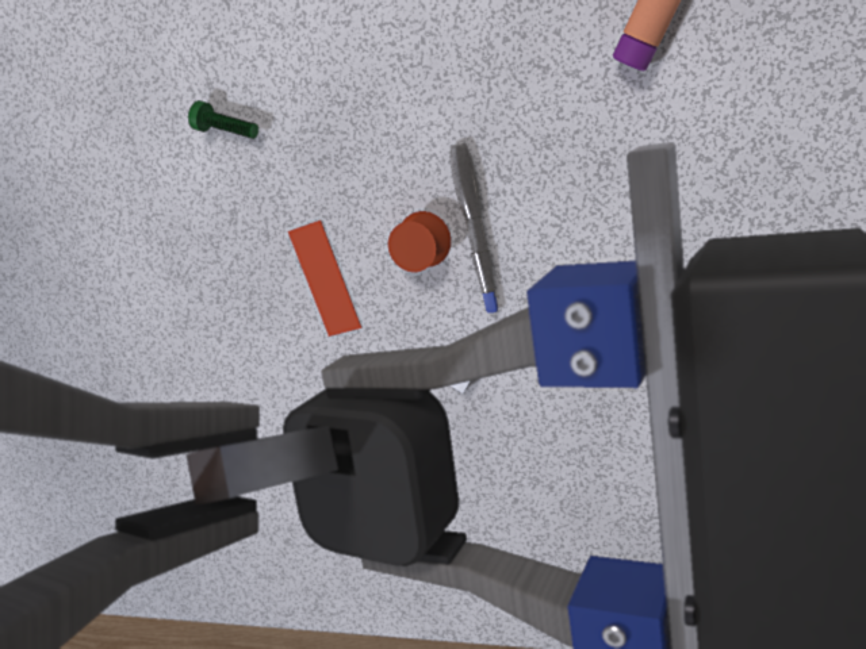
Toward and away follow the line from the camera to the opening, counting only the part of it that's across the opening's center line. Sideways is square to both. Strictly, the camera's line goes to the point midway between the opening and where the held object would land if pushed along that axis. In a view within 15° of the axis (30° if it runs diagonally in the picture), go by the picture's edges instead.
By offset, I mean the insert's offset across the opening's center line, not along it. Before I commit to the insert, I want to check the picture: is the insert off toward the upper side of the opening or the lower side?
It's off toward the upper side in the picture.

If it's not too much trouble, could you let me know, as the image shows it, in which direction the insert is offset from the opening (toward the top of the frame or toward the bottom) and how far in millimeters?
Toward the top of the frame, 1.5 mm

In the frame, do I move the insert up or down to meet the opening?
down

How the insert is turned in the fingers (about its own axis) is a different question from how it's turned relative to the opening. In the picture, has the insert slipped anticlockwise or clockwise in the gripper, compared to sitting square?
anticlockwise

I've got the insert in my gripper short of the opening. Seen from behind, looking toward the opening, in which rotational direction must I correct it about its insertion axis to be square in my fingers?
Clockwise

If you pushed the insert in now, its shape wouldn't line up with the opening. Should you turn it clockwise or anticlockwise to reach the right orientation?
Turn it clockwise.

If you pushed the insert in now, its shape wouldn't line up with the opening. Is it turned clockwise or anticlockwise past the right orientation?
It's turned anticlockwise past it.

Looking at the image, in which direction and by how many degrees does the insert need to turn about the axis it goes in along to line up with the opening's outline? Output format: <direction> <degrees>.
clockwise 17

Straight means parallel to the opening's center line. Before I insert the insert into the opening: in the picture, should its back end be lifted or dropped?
Dropped

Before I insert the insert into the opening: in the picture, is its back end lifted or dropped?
Lifted
